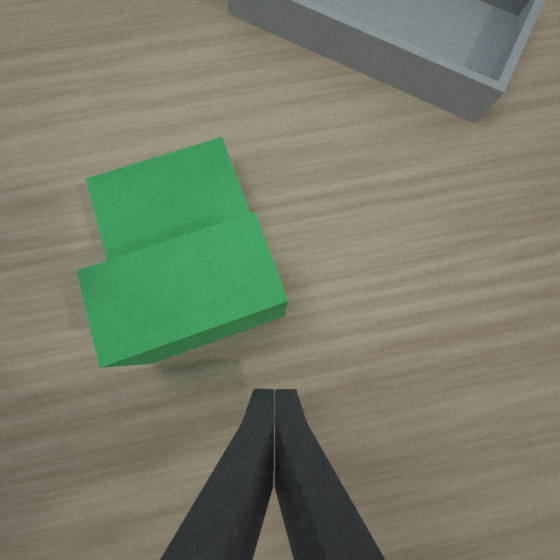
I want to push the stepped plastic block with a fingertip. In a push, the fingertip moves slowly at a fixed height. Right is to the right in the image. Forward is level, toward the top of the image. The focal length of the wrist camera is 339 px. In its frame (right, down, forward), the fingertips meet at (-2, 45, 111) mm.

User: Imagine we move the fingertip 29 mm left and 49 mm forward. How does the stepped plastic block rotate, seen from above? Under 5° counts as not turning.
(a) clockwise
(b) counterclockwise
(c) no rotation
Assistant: c

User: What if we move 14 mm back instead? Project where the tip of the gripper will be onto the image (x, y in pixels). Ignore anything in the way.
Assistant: (274, 464)
